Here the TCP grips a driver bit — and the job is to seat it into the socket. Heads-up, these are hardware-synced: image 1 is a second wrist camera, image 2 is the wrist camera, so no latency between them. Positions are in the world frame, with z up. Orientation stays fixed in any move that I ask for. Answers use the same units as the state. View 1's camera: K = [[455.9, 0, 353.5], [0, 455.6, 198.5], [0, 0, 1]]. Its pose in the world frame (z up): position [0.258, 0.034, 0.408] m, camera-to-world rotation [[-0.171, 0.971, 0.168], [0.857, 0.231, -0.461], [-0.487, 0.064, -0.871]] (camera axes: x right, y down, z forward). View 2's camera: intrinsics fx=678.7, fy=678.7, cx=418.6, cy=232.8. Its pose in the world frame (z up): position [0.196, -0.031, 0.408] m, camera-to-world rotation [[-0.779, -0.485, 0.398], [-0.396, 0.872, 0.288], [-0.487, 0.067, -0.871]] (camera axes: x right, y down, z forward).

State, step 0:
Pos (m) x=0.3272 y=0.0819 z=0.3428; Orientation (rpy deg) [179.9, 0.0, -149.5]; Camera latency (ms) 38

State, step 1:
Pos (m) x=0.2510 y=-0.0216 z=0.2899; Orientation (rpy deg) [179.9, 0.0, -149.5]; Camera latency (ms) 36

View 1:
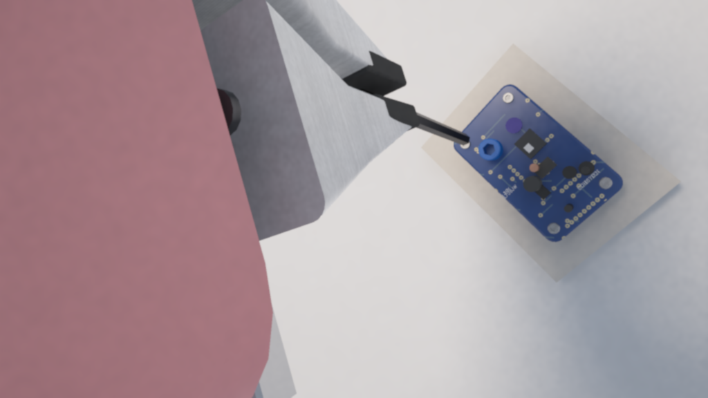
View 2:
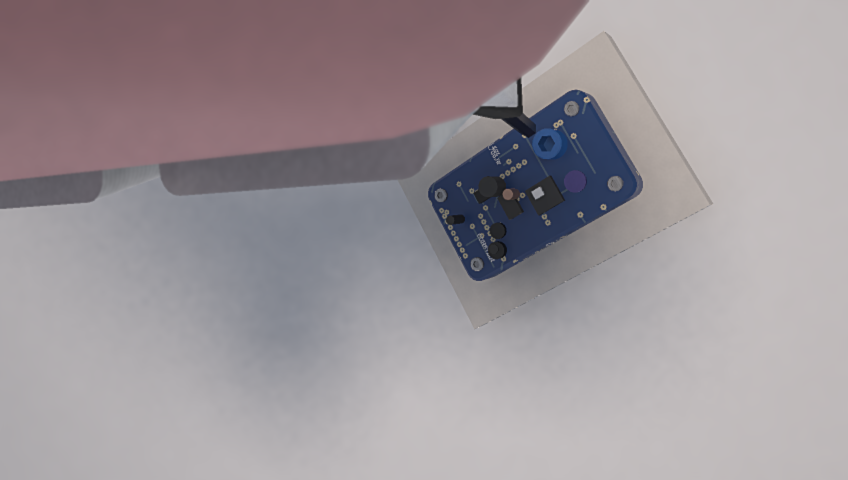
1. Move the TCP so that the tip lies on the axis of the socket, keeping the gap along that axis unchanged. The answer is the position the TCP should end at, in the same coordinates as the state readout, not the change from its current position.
x=0.2532 y=-0.0178 z=0.2899
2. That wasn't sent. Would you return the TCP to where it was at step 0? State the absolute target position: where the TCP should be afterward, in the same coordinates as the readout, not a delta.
x=0.3272 y=0.0819 z=0.3428
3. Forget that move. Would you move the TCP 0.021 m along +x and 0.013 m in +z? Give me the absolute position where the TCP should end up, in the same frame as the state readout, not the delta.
x=0.2720 y=-0.0216 z=0.3029
